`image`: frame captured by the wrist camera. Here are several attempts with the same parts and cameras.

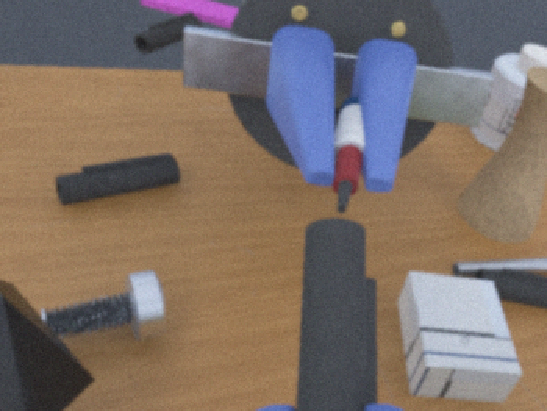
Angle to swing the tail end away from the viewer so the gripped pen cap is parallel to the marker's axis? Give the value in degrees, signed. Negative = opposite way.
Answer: -33.8

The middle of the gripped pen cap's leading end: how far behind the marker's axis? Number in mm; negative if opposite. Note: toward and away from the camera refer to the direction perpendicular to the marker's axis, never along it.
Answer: -3.5

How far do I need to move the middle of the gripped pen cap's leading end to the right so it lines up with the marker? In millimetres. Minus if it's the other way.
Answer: 0.5

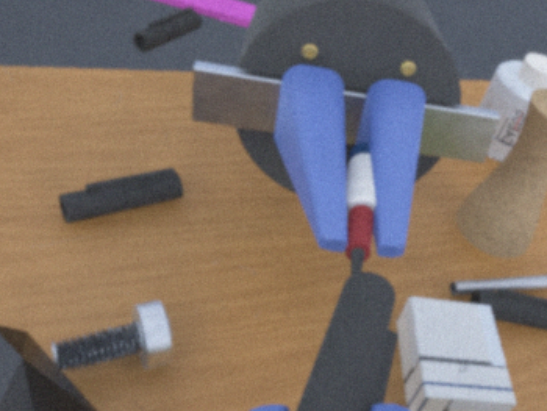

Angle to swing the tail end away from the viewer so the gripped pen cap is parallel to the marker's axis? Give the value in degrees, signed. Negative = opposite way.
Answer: 4.6

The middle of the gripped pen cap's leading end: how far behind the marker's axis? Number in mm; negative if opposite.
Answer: 0.0

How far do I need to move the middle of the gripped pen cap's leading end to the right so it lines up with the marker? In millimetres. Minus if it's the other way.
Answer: -3.5

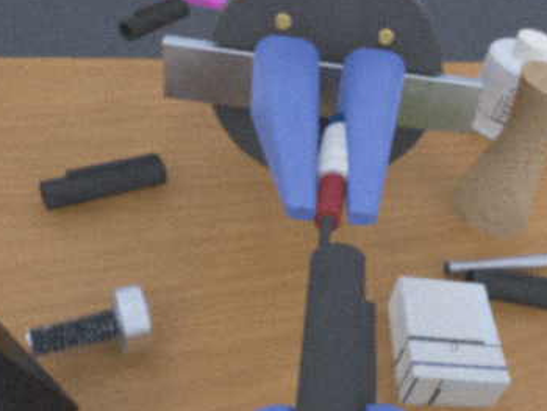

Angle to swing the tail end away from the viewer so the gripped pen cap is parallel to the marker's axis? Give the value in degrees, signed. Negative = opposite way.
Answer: -10.0

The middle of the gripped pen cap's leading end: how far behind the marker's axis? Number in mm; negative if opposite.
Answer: 0.6

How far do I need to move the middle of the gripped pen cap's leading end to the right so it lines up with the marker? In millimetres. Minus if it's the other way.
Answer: -3.8

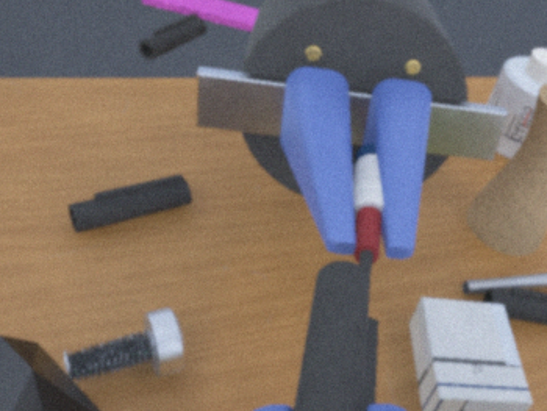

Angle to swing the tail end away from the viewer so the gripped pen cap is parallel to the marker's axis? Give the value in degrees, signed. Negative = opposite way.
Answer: 0.0

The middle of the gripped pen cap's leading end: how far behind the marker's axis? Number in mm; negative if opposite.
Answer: -1.7

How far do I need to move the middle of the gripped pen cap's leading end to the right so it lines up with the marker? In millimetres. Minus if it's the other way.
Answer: 4.9

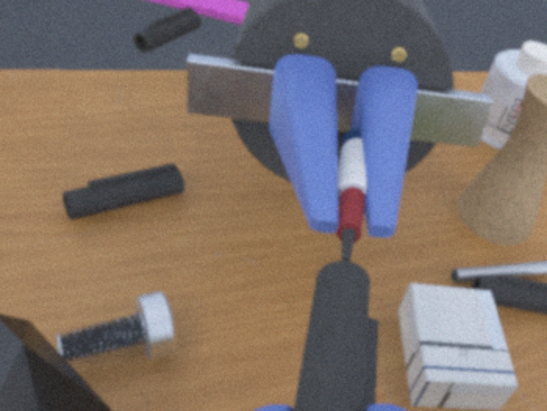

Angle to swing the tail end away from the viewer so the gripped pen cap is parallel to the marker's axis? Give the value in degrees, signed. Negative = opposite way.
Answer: 0.0

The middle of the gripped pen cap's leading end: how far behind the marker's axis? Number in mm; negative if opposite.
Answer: 0.0

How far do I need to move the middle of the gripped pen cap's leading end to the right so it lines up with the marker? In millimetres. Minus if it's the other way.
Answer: 0.0
